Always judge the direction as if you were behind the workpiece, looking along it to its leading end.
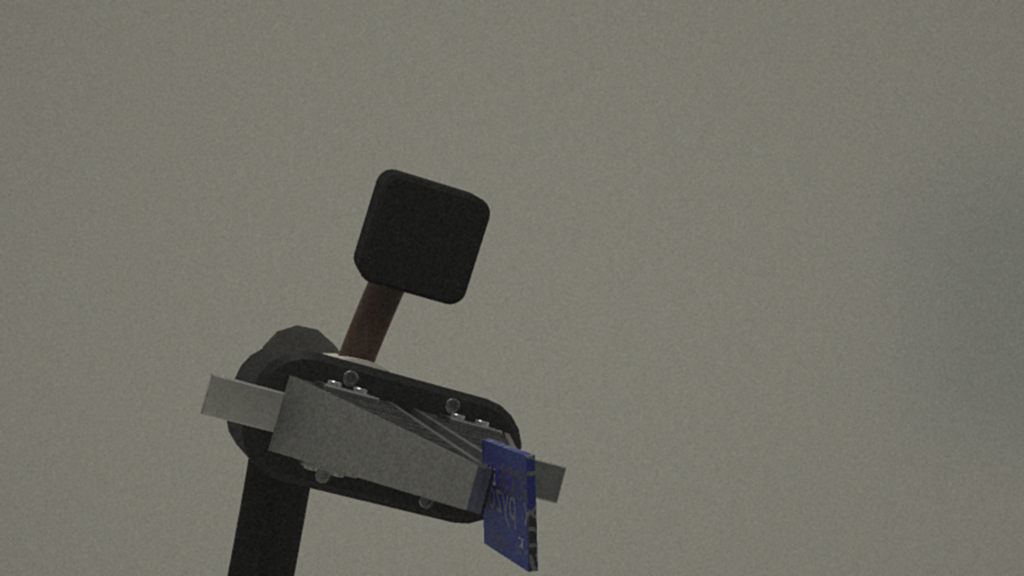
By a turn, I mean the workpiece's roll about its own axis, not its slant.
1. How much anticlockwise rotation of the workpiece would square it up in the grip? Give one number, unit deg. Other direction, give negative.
+18
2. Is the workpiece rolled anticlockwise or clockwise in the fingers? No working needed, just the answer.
Clockwise
